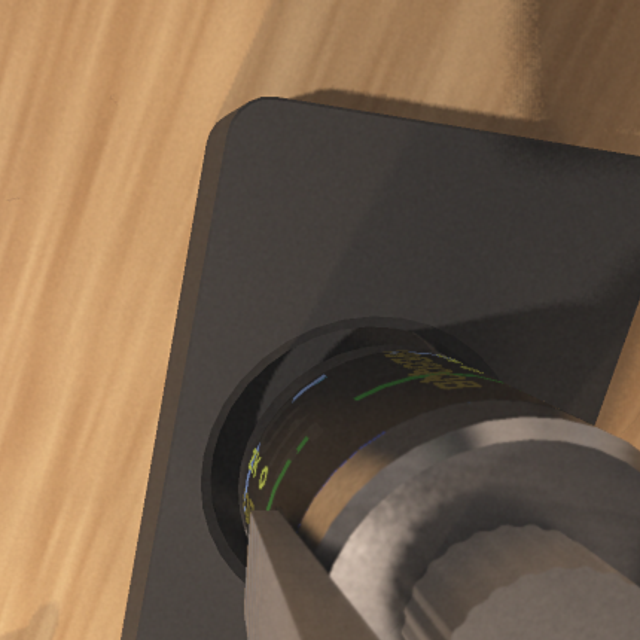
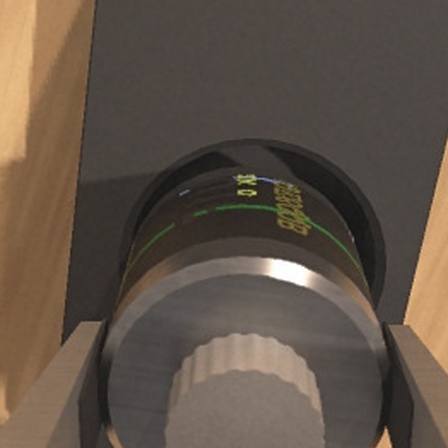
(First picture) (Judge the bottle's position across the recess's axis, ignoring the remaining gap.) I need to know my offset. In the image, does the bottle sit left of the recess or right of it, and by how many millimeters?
Right of it, 1.7 mm

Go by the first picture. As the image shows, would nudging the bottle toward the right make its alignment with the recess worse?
Yes
